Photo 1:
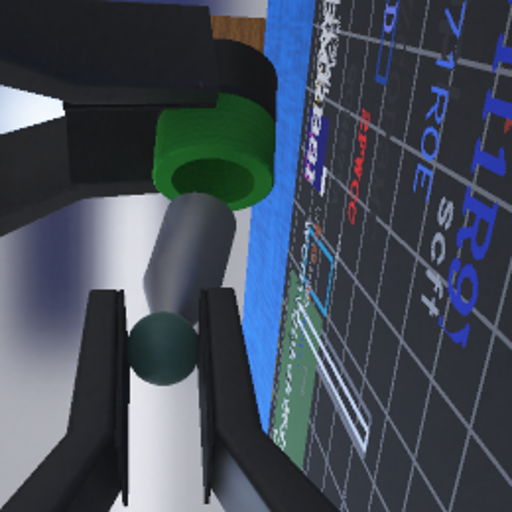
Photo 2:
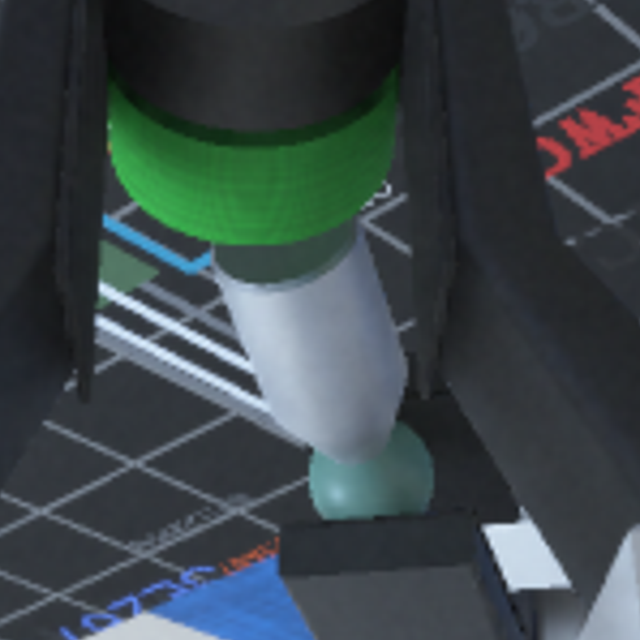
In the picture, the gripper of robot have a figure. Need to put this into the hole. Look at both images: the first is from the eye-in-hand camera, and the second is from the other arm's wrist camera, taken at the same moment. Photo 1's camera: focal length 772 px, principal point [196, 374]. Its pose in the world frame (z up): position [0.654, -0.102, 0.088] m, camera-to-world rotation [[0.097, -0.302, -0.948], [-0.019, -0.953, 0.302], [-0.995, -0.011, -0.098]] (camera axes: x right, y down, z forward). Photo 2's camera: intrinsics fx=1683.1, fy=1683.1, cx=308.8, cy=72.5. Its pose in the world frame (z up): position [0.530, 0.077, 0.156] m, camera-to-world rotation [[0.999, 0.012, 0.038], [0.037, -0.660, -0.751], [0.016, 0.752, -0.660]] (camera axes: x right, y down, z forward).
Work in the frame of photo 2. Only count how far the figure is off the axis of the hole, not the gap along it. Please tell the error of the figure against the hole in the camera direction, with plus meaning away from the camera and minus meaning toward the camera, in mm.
-2 mm

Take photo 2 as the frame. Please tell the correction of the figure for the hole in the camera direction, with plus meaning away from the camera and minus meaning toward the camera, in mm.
+2 mm

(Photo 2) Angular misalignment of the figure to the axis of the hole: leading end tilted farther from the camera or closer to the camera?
Farther

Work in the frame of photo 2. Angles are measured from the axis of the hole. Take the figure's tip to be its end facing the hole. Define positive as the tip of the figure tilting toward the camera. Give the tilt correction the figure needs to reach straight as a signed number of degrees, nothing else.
10

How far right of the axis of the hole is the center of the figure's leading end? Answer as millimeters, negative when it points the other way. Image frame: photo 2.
3

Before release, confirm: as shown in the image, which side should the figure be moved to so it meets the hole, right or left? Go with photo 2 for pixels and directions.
Left
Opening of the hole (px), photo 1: [213, 182]
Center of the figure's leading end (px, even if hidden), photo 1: [201, 219]
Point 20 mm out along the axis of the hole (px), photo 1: [207, 282]
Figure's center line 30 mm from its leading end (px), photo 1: [162, 351]
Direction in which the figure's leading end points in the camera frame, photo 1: [0.20, -0.79, 0.58]
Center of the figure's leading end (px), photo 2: [282, 235]
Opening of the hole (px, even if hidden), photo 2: [252, 140]
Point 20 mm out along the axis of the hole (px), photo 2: [249, 298]
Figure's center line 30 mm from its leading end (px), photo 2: [372, 480]
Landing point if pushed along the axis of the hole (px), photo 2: [285, 158]
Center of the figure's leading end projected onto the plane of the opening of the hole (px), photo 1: [204, 173]

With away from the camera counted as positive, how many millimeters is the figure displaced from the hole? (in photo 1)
-3 mm
